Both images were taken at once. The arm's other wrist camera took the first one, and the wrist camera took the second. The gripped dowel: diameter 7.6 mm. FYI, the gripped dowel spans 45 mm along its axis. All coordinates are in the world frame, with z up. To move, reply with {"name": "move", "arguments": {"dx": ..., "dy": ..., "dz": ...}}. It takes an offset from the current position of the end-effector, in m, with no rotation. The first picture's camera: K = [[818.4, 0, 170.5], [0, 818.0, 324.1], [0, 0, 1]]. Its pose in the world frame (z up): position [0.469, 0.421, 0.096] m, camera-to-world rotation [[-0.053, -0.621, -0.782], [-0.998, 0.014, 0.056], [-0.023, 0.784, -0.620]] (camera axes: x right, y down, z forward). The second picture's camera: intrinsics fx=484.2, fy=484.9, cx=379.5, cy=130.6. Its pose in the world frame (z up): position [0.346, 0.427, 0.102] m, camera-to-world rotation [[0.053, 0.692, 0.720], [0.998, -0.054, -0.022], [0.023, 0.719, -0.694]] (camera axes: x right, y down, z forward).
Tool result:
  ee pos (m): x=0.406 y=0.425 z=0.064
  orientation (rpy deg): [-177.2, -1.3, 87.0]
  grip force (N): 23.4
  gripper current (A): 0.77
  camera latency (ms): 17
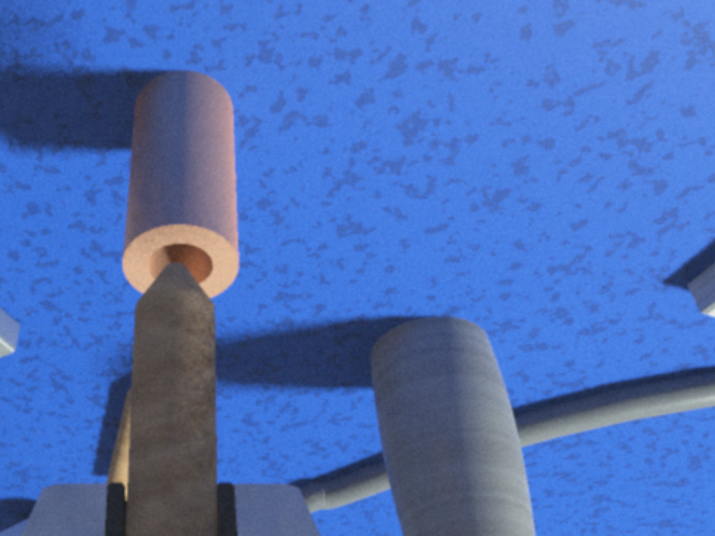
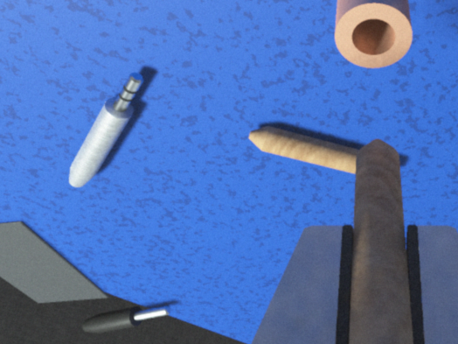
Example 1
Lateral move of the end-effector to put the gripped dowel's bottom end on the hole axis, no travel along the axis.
{"name": "move", "arguments": {"dx": -0.014, "dy": 0.000, "dz": 0.000}}

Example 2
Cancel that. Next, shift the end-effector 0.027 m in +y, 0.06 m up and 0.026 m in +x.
{"name": "move", "arguments": {"dx": 0.026, "dy": 0.027, "dz": 0.060}}
